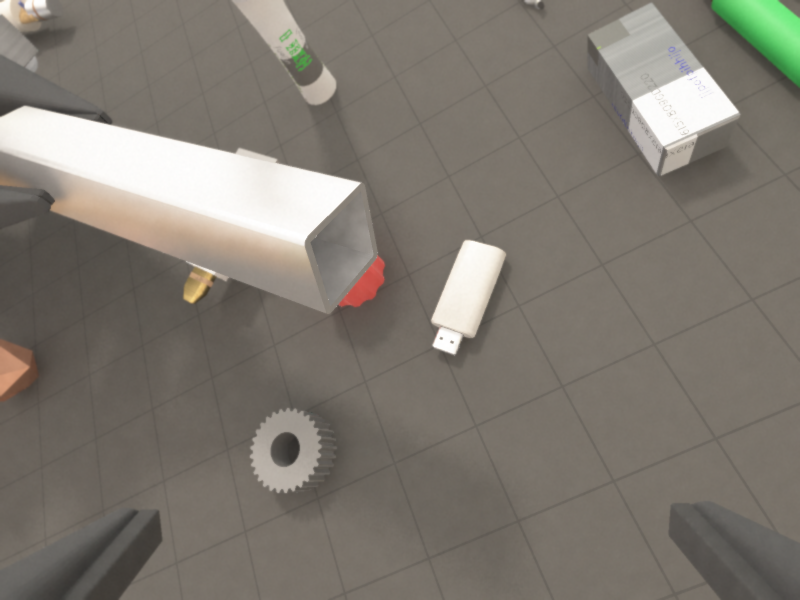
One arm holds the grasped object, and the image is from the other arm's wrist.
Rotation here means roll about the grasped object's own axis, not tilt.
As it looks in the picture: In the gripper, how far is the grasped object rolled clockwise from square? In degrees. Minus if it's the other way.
17

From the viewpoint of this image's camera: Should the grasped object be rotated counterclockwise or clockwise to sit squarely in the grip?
counterclockwise

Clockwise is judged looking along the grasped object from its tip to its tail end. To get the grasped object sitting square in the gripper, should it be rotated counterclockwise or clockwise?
counterclockwise
